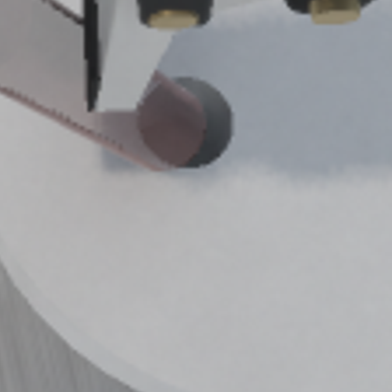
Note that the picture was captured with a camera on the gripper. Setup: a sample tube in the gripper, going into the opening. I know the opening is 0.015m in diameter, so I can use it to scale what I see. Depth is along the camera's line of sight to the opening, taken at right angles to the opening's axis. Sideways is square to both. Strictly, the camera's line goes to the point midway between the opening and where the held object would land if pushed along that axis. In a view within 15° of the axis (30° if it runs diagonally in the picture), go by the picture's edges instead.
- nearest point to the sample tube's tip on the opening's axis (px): (188, 115)
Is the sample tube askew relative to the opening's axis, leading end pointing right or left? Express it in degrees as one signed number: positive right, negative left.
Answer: 24
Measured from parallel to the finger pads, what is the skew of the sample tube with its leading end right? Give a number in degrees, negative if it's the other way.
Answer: 26
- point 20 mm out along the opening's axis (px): (200, 87)
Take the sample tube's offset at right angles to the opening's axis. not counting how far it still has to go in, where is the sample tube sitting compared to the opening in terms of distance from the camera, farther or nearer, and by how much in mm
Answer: nearer, 3 mm
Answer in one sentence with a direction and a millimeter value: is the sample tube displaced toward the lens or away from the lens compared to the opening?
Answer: It is displaced 3 mm toward the lens.
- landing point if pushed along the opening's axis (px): (163, 135)
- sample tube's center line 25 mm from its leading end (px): (101, 90)
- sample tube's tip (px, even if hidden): (165, 129)
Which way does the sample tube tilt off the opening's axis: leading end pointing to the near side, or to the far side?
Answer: far side
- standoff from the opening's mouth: 4 mm
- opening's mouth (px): (186, 122)
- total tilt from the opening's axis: 26°
